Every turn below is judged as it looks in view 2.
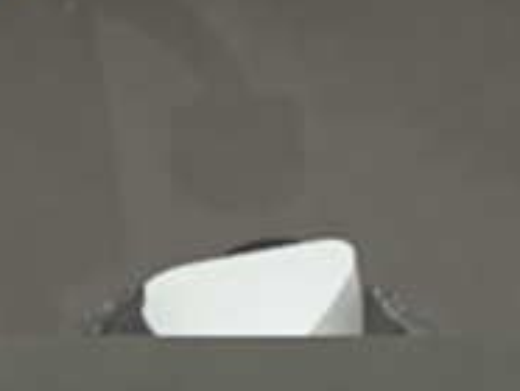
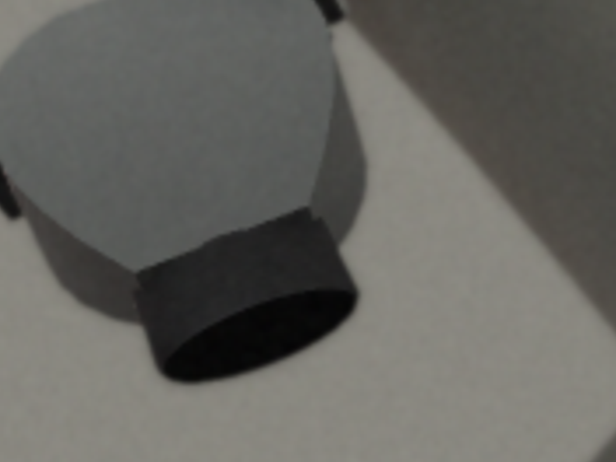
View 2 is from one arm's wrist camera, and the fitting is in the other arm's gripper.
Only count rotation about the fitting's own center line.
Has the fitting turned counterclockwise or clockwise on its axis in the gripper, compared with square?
Clockwise

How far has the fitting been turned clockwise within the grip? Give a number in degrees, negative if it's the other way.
+11.2

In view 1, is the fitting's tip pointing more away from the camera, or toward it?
Away
